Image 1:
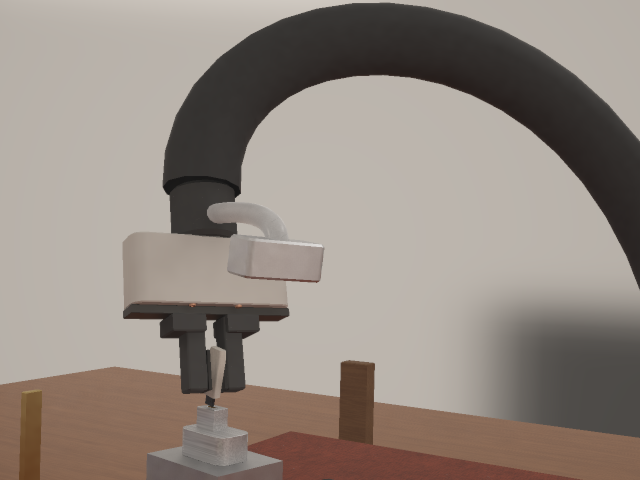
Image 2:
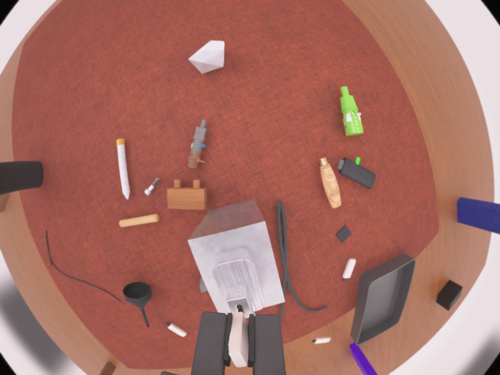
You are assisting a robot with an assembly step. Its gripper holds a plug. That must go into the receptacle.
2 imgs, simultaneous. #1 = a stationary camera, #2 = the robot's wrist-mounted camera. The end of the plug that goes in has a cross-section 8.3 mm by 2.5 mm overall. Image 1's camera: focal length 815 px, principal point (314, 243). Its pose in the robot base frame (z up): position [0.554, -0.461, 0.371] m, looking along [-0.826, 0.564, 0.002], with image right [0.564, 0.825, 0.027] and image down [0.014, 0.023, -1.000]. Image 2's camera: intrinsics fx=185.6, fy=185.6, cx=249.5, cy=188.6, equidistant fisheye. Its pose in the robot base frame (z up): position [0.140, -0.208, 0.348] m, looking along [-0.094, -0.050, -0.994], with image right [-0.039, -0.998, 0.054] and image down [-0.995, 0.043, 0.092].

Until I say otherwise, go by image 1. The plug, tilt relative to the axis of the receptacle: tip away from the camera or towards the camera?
Away
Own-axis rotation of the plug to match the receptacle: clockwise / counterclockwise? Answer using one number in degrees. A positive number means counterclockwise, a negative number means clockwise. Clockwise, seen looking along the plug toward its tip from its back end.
-1
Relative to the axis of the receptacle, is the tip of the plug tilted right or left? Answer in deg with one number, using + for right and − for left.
-7
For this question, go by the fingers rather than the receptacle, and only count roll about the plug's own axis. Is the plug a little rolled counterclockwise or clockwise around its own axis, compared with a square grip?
Counterclockwise
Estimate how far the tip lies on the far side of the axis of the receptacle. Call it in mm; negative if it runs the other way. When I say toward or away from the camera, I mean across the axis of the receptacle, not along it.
3
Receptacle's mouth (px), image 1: (212, 407)
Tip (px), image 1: (209, 405)
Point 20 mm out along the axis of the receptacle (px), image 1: (213, 377)
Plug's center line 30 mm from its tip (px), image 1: (216, 362)
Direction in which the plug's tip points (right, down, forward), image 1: [-0.17, 0.98, 0.12]
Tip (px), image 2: (241, 314)
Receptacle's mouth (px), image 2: (240, 309)
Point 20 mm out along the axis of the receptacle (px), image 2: (240, 333)
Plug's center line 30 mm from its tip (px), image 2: (239, 345)
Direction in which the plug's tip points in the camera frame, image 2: [0.00, 0.09, 1.00]
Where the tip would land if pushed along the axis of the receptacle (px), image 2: (241, 313)
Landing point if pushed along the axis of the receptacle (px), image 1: (209, 406)
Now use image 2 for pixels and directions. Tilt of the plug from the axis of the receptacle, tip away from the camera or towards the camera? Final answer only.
Away
